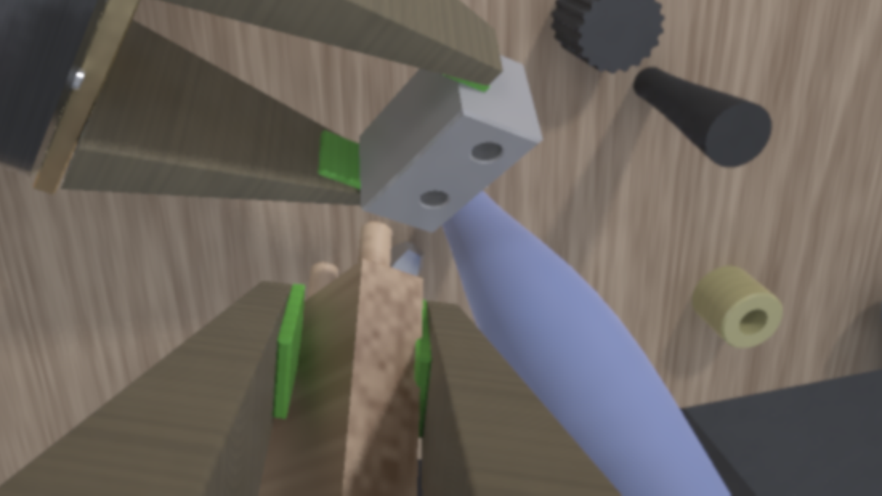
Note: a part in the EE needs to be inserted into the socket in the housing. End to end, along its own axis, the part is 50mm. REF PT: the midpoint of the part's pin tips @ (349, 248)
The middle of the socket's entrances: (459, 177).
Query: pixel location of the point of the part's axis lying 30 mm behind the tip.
(331, 423)
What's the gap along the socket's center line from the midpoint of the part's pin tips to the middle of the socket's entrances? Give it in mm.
28 mm
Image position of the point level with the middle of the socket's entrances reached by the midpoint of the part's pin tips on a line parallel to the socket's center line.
(347, 130)
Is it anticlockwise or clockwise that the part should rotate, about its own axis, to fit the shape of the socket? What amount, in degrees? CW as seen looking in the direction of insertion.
clockwise, 1.3°
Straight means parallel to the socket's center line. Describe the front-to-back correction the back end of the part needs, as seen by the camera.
Leaning toward the camera
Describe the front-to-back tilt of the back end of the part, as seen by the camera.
Leaning away from the camera
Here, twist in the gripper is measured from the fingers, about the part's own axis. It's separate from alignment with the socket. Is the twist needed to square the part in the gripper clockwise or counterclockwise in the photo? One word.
counterclockwise
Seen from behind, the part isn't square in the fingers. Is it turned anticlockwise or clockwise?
clockwise
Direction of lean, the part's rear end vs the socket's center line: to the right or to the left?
left
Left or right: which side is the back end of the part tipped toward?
Left
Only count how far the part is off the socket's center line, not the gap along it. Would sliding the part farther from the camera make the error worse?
No
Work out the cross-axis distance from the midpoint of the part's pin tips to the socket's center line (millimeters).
30 mm
